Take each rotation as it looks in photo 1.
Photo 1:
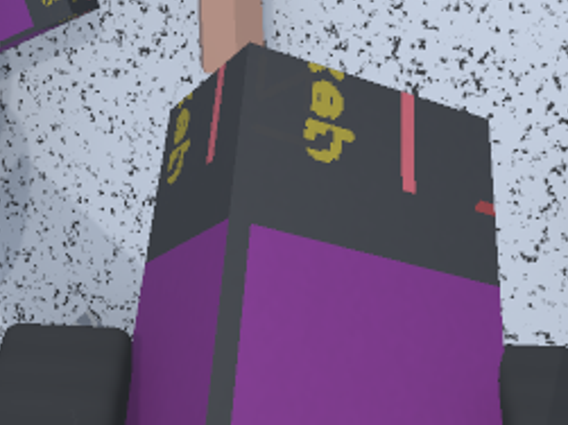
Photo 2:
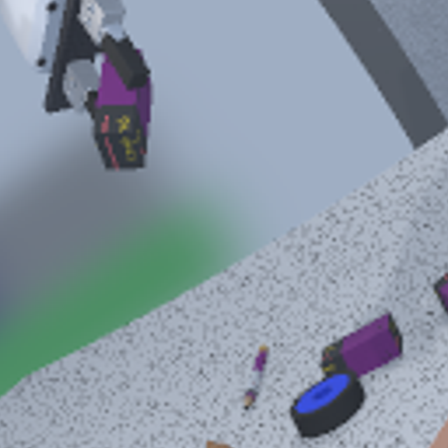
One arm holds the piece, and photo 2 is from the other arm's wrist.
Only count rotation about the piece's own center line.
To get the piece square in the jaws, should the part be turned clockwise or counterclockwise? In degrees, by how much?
Counterclockwise, 26.4 deg
